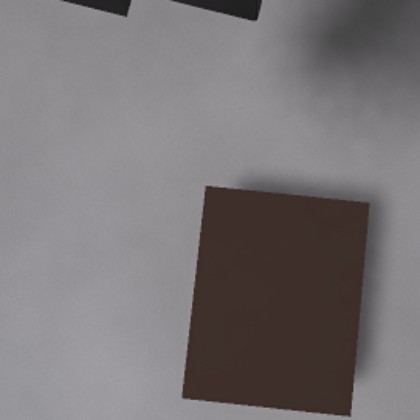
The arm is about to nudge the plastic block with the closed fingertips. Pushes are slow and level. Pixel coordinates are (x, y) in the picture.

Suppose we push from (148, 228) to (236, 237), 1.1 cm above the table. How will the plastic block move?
It slides, and turns clockwise by about 20° (seen from above).
